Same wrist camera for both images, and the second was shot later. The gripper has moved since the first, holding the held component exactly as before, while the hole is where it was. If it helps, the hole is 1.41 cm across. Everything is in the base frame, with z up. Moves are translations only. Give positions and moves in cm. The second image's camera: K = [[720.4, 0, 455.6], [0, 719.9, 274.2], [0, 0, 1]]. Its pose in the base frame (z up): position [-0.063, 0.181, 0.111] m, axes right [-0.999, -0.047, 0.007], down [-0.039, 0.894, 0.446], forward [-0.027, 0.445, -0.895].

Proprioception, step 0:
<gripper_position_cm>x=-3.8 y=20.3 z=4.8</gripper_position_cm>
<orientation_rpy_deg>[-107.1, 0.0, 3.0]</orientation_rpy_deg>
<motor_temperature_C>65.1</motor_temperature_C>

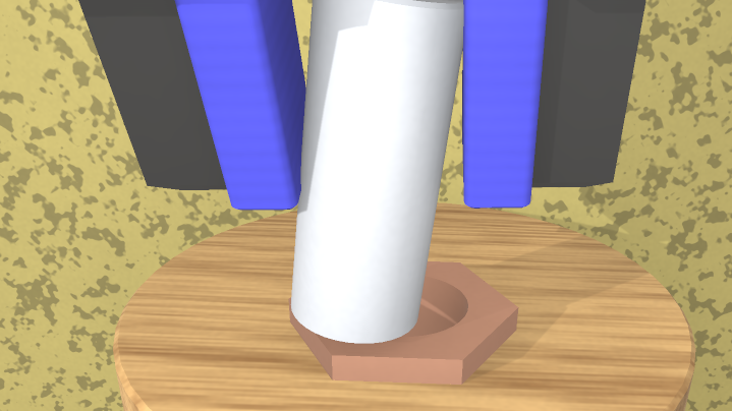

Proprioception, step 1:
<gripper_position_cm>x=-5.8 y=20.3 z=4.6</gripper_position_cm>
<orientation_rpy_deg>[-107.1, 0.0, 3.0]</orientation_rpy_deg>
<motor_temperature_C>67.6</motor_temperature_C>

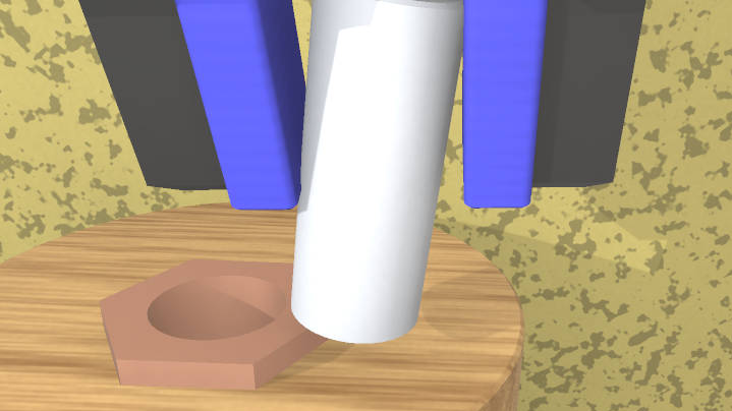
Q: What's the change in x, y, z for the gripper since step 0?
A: x=-2.0 y=0.0 z=-0.2

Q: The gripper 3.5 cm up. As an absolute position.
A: x=-5.8 y=20.3 z=8.1

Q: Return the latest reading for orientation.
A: [-107.1, 0.0, 3.0]
